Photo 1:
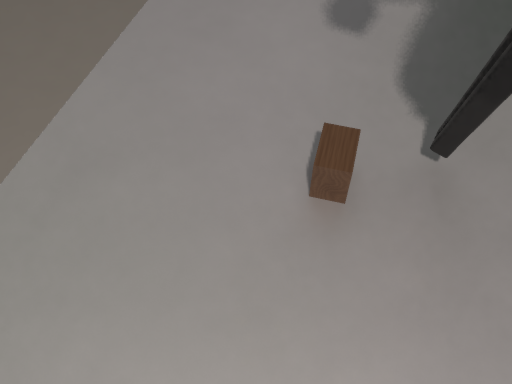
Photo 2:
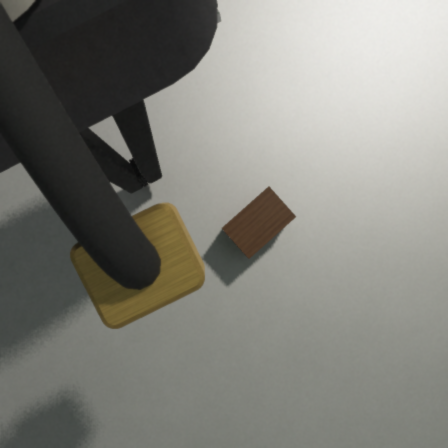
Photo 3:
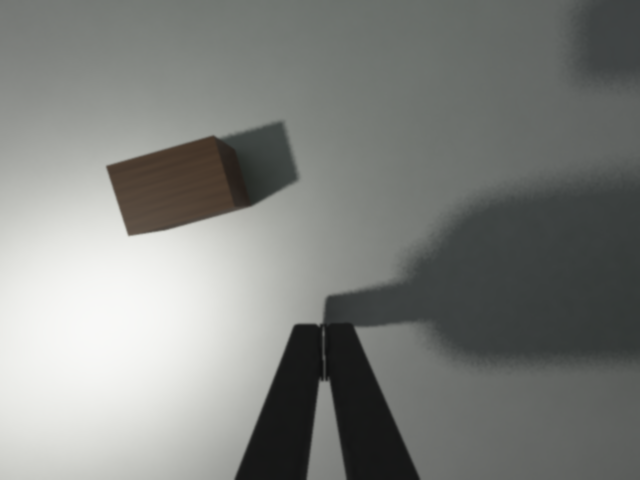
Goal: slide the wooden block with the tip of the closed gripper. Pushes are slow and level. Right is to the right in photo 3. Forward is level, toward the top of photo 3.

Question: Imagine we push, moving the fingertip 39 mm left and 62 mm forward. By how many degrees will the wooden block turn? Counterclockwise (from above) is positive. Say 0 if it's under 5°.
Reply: 61

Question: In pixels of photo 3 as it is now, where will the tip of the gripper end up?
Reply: [204, 153]

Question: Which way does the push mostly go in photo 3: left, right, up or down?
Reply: up

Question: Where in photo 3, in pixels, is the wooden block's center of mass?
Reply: [186, 188]

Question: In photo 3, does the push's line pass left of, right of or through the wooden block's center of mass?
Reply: Right of it
